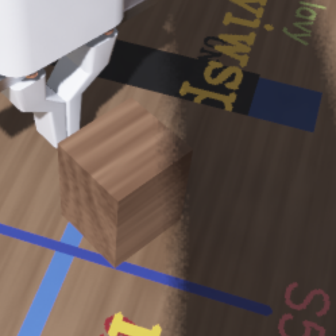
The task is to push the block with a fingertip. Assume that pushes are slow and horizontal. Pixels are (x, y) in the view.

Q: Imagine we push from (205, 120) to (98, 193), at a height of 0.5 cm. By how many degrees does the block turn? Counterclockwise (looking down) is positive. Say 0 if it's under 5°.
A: 58

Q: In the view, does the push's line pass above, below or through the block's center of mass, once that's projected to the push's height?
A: Above it

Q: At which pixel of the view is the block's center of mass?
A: (122, 183)

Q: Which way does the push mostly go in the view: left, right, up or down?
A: left
